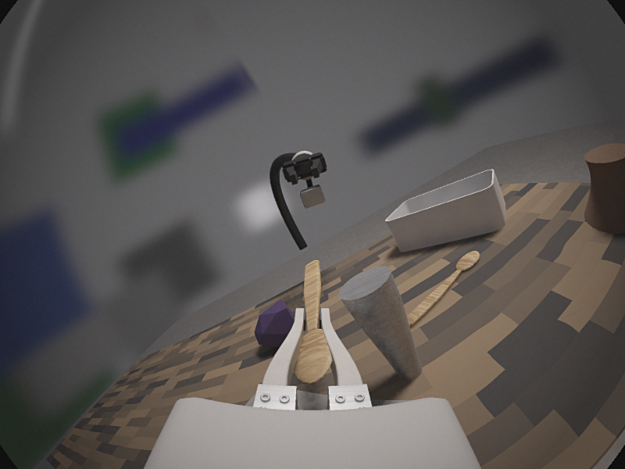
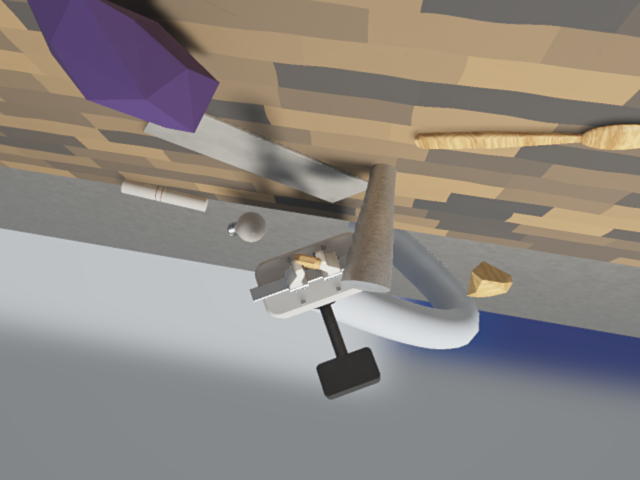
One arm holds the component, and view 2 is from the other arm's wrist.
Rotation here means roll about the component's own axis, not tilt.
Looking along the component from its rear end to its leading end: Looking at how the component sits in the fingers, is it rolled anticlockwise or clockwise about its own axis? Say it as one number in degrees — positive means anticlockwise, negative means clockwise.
32
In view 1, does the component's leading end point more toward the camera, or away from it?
away
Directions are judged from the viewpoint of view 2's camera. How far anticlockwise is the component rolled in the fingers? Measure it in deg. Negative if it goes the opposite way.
-32
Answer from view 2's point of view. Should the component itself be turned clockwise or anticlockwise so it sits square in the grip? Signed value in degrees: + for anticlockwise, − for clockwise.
32
